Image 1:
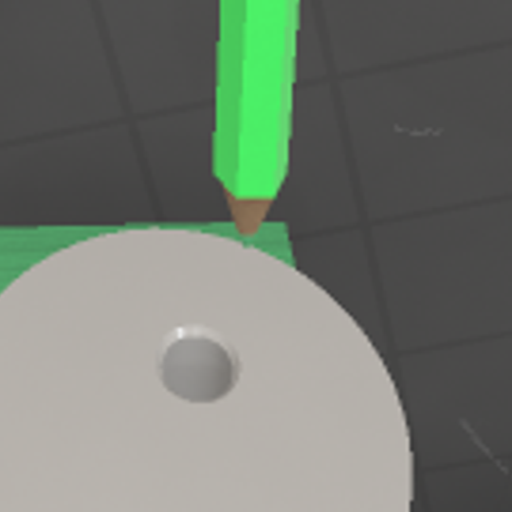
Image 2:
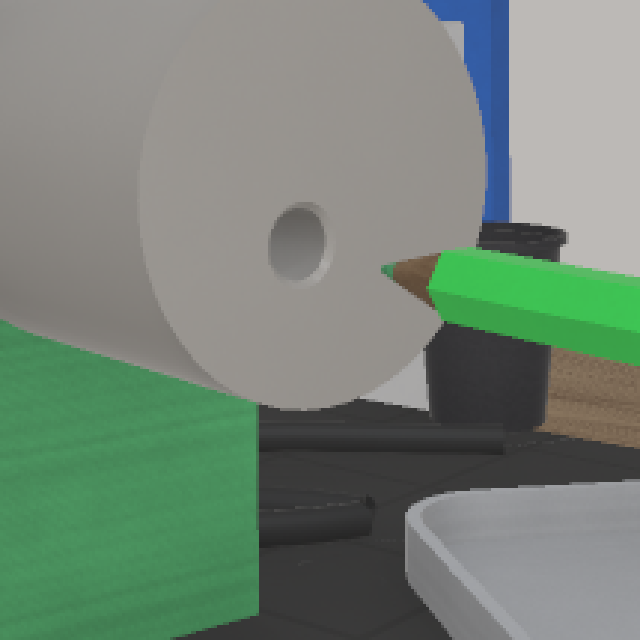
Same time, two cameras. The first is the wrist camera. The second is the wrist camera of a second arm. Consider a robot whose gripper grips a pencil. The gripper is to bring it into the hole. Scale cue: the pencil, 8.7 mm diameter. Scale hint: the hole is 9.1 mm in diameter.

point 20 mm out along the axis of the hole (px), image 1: (202, 250)
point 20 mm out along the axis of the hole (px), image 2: (411, 264)
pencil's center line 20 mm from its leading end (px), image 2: (513, 295)
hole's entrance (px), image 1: (197, 363)
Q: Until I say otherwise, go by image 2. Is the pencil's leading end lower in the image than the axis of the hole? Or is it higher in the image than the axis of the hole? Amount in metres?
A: 0.001 m lower
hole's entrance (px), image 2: (302, 245)
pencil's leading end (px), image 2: (383, 269)
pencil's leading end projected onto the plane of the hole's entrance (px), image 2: (268, 247)
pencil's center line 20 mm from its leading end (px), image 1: (253, 118)
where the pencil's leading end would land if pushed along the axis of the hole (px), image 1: (238, 363)
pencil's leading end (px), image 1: (246, 244)
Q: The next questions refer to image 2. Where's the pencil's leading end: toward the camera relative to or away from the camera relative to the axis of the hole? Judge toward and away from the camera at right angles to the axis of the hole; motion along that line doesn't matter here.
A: toward
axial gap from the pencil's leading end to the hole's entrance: 0.021 m
